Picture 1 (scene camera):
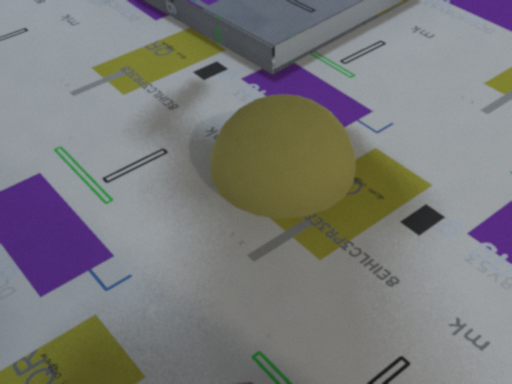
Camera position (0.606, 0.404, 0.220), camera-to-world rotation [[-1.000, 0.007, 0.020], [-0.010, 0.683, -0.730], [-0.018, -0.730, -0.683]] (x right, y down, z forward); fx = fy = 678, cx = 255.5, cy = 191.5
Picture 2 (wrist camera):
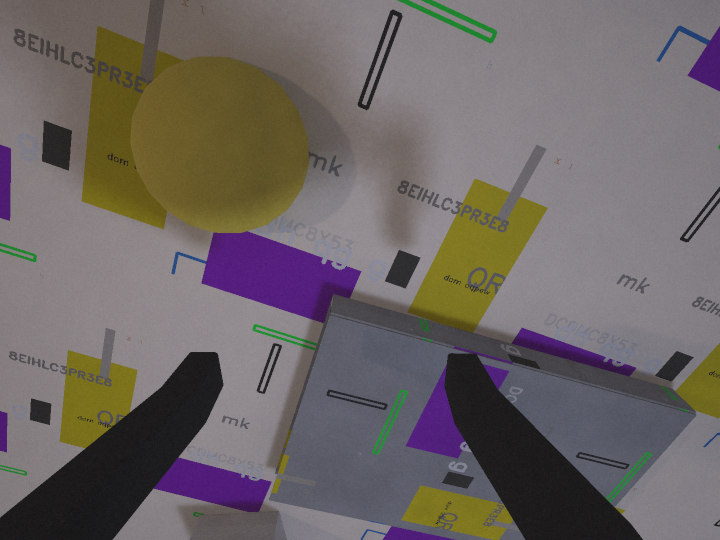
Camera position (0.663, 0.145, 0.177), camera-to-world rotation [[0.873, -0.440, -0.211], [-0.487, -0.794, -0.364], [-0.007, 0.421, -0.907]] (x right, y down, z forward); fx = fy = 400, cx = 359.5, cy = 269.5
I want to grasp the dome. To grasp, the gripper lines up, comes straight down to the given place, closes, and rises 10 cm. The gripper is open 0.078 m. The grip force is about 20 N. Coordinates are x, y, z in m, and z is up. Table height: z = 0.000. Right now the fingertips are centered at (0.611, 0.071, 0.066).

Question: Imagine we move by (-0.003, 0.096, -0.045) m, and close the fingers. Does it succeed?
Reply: No.
